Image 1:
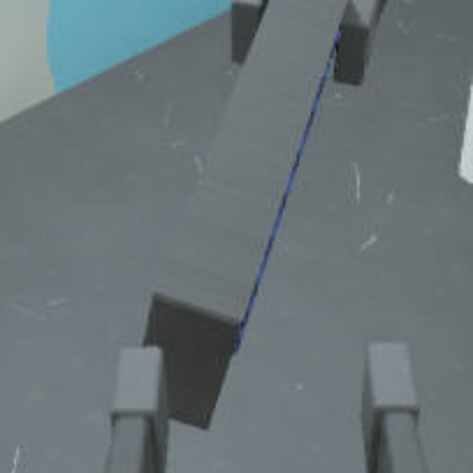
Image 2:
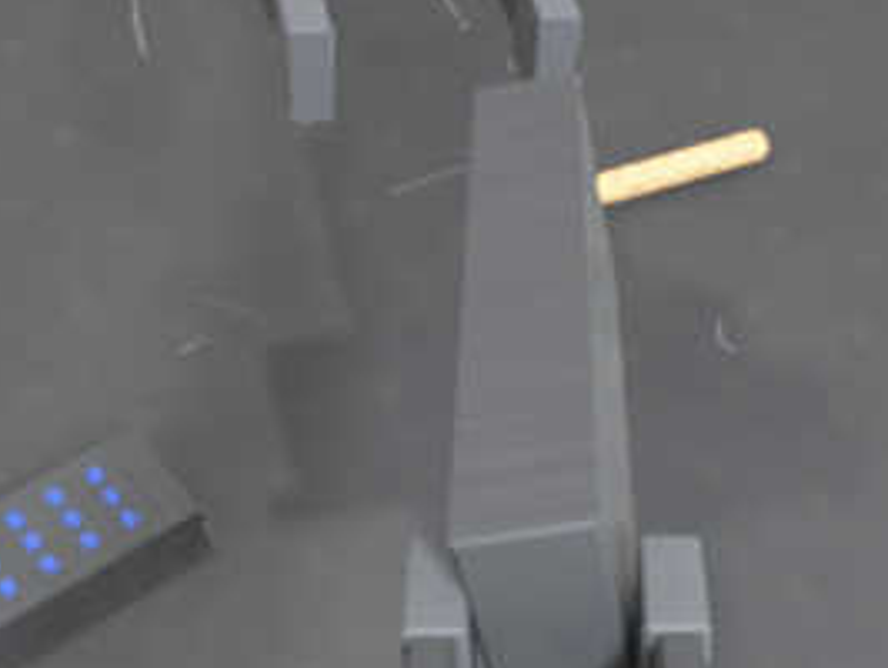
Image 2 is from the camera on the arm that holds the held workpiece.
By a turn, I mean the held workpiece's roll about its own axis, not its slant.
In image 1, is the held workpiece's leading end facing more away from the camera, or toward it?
toward
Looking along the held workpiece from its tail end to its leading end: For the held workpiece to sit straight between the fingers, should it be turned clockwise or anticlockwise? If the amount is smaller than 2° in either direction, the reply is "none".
clockwise
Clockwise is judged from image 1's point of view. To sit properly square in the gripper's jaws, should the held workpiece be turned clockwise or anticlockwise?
anticlockwise
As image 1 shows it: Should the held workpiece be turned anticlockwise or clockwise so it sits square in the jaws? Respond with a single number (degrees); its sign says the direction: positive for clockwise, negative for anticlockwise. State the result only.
-10
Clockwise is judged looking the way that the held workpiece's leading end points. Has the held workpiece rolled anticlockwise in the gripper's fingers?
yes
